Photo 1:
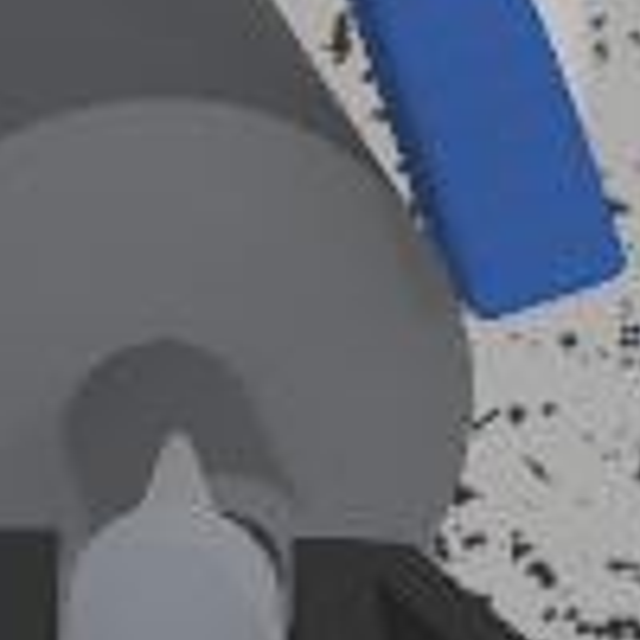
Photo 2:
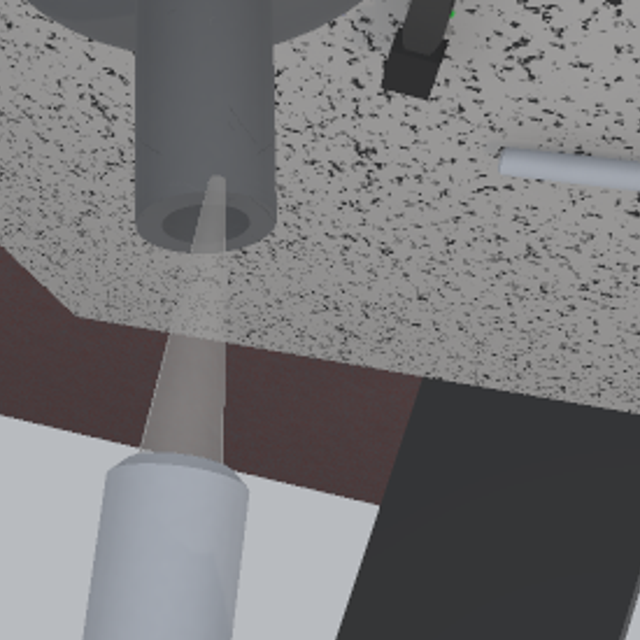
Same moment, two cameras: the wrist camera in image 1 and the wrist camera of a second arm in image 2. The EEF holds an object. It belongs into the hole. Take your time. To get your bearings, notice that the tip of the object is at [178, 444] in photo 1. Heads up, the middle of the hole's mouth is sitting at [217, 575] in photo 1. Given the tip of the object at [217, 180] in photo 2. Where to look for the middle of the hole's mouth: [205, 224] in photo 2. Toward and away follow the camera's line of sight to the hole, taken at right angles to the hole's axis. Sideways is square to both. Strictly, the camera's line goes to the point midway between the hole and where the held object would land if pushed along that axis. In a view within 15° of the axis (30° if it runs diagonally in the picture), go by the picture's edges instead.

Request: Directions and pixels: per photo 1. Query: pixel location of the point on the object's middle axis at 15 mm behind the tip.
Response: [175, 555]
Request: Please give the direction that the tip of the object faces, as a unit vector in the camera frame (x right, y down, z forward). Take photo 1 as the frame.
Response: [0.12, -0.30, 0.95]
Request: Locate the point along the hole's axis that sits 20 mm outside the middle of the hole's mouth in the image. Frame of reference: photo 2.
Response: [208, 496]
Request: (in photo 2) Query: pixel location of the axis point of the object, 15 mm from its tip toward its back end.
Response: [189, 397]
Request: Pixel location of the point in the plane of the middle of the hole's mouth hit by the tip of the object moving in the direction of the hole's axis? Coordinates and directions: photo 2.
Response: [217, 176]
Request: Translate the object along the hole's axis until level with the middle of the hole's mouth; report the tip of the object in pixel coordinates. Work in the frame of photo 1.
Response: [177, 442]
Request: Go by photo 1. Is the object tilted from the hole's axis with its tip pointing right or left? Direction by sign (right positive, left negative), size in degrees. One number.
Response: 8
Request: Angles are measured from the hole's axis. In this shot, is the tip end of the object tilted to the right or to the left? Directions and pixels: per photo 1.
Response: It's tilted to the right.
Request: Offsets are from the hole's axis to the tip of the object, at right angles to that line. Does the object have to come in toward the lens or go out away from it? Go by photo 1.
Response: out
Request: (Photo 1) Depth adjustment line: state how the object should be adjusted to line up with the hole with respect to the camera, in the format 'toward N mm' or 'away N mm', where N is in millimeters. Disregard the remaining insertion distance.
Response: away 7.1 mm
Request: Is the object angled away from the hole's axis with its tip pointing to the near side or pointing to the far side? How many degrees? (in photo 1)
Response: 3 deg to the far side
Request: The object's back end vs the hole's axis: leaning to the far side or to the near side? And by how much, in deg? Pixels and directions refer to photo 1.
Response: 3 deg to the near side
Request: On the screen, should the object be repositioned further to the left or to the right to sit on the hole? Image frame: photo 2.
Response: It should be repositioned further to the left.
